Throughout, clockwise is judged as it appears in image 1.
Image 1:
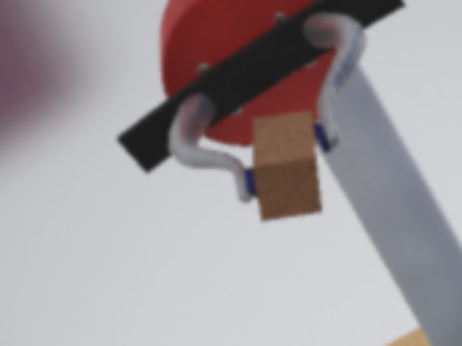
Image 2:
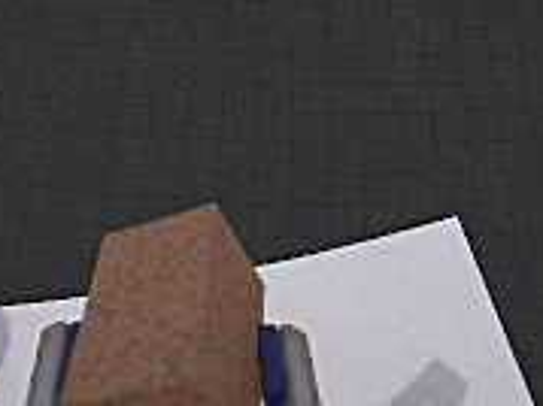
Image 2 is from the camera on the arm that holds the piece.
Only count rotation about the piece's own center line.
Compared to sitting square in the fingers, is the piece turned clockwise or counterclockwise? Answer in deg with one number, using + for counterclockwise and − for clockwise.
-26

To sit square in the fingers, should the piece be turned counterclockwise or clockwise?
Counterclockwise

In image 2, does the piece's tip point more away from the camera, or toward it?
Away
